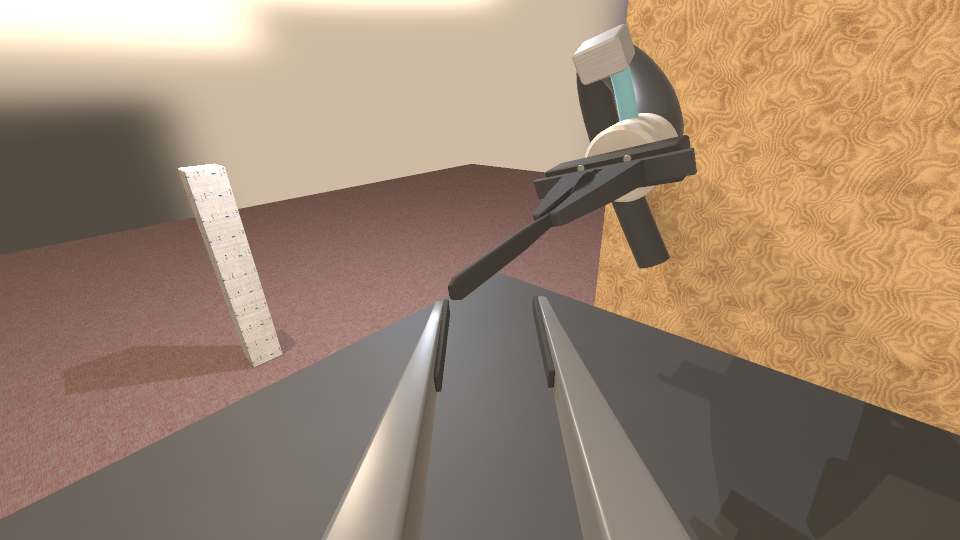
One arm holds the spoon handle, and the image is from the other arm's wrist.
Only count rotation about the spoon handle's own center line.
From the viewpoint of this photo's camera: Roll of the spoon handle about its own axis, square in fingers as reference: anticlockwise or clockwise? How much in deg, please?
Clockwise, 16°
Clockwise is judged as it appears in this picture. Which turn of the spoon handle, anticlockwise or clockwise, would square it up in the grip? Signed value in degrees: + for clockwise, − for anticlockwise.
-16
